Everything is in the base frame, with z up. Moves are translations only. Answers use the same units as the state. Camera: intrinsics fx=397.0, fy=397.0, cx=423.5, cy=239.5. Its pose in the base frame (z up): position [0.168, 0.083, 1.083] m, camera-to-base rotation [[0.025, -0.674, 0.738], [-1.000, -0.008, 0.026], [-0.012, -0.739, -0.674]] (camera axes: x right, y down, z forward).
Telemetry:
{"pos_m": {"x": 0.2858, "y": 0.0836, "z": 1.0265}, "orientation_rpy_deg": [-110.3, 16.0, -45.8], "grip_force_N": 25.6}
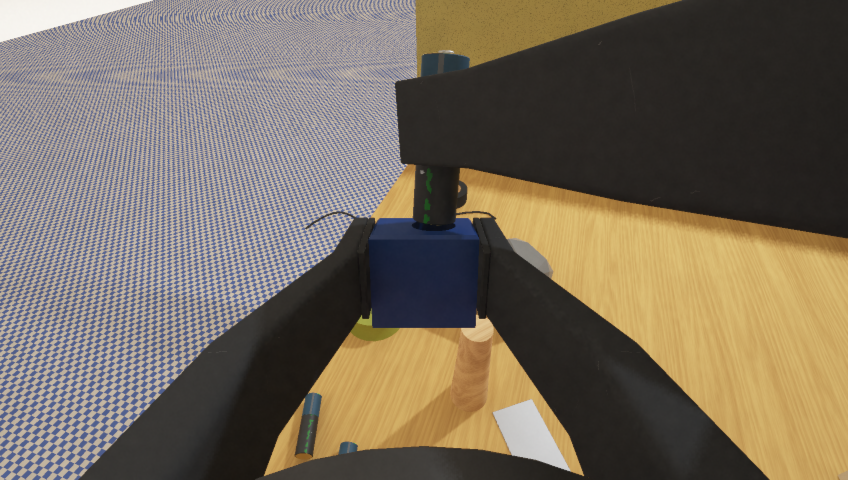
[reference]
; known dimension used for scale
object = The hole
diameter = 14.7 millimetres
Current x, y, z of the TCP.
{"x": 0.2858, "y": 0.0836, "z": 1.0265}
